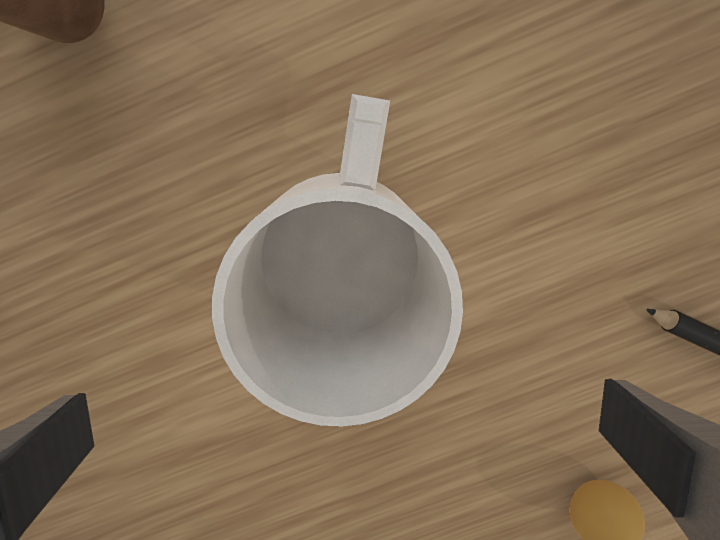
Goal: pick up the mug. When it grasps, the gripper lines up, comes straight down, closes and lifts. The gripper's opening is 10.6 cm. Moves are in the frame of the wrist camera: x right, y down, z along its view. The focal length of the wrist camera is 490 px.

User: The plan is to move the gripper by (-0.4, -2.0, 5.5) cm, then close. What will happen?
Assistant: It's held firmly, and lifts cleanly.
